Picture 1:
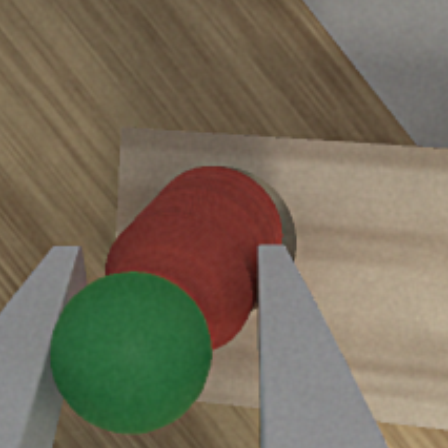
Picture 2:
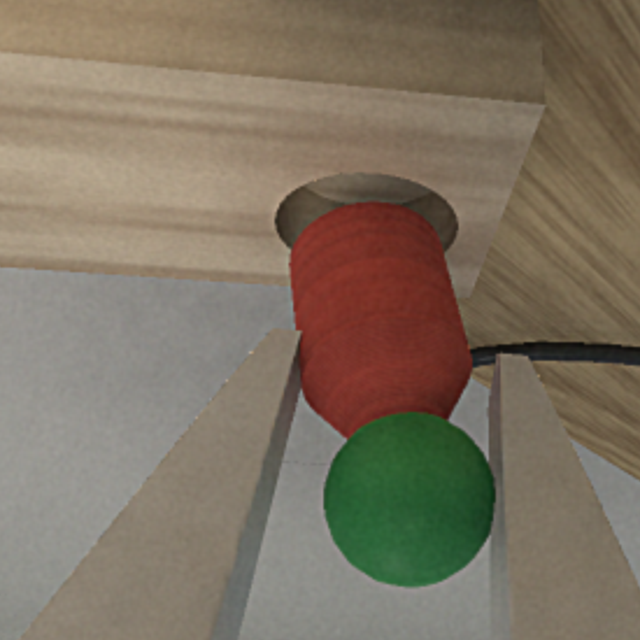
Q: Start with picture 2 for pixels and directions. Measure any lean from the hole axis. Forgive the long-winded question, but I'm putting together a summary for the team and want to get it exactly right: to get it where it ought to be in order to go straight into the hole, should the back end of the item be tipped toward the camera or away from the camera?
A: Away

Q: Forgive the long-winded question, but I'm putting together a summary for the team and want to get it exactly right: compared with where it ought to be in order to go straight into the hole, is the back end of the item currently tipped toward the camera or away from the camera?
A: Toward

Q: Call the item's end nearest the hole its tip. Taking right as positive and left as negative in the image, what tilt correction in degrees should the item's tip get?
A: 8.3°

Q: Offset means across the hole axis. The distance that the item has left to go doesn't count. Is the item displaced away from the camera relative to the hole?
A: Yes

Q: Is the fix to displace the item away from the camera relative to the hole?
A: No

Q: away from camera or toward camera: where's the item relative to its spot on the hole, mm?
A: away from camera, 2.8 mm
